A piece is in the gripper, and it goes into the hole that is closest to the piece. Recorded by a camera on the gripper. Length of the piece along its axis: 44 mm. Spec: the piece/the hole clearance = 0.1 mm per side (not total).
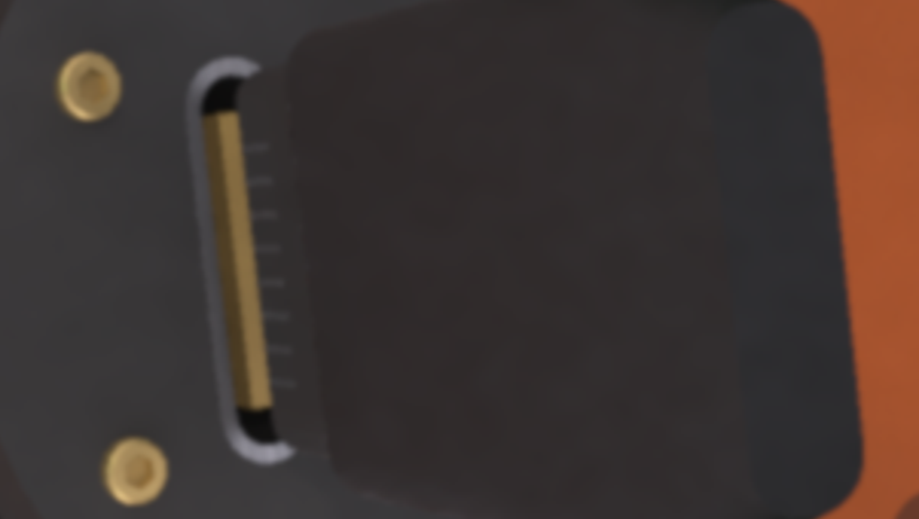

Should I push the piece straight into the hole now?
Yes. It's lined up and straight, so guide it straight in.
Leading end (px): (284, 260)
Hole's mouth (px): (250, 260)
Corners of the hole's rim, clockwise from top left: (196, 81), (261, 74), (303, 436), (239, 447)
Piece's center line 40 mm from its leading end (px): (723, 260)
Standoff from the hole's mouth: 5 mm
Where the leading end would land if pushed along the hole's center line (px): (250, 260)
